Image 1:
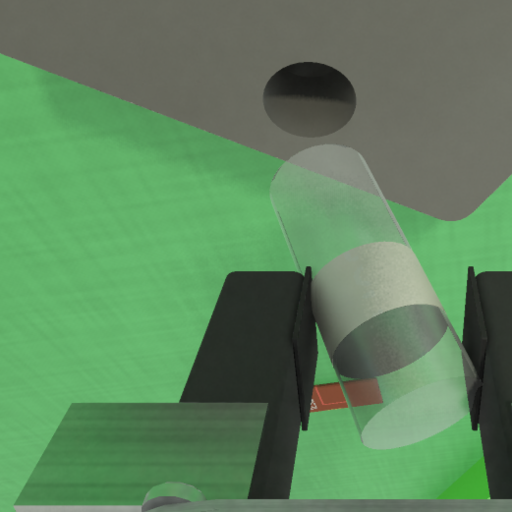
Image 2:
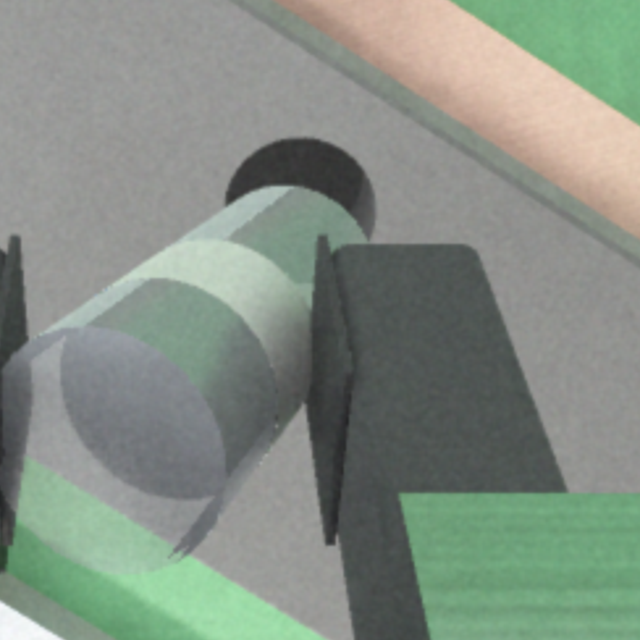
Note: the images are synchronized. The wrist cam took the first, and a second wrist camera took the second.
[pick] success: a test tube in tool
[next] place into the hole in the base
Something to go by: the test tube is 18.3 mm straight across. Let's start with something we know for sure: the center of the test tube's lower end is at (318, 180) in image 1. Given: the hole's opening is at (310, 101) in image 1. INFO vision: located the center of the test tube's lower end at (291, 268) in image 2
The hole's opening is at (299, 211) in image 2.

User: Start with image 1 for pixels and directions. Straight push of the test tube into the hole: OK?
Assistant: Not yet. Swing the test tube's rear end 17 degrees left, pivoting on its tip. Move the test tube 1.3 mm left. Then push it straight in.
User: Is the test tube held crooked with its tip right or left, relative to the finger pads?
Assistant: Left
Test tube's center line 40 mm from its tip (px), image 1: (401, 366)
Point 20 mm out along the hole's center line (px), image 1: (310, 170)
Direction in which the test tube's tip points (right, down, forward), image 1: [-0.37, -0.73, 0.58]
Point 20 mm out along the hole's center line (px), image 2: (303, 258)
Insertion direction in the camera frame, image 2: [0.08, -0.25, 0.97]
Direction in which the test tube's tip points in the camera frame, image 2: [0.37, -0.22, 0.91]
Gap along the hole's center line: 23.1 mm
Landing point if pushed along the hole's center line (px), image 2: (288, 212)
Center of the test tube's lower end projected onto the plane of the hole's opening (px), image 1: (316, 100)
